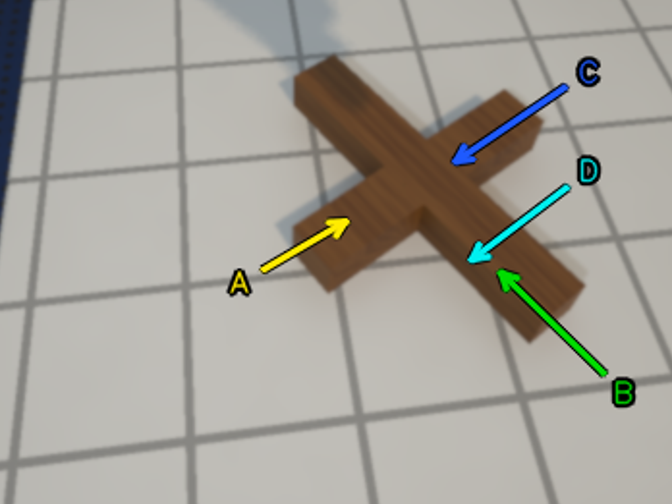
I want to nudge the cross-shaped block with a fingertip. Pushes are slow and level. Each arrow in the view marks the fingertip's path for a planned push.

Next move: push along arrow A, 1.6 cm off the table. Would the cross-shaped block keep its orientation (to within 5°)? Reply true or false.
true
